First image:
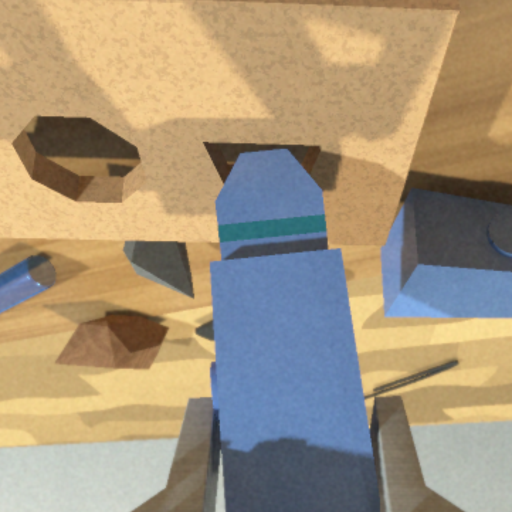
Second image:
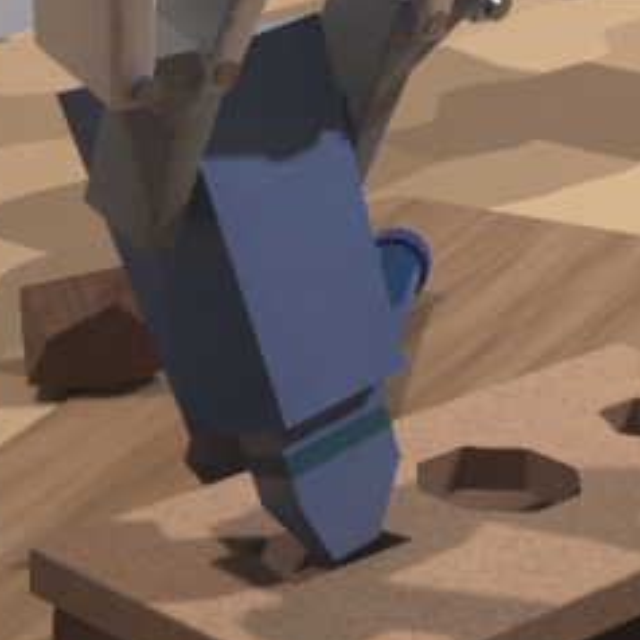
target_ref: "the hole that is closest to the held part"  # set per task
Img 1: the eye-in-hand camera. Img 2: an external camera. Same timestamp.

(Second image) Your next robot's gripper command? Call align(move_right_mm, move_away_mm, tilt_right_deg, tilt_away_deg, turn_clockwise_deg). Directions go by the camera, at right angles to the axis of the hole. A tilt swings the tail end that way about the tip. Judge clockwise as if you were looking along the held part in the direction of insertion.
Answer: align(-3.9, 4.2, 19, -10, 2)
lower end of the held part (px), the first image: (264, 156)
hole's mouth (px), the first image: (263, 168)
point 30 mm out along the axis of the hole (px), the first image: (261, 282)
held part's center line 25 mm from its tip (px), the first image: (276, 268)
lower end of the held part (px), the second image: (344, 549)
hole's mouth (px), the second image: (320, 546)
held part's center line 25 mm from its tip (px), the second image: (297, 399)
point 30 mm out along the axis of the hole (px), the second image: (326, 368)
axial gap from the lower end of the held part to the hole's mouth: 1.5 mm
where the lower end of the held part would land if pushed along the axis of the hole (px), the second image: (344, 558)
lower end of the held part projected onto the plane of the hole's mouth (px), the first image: (264, 150)
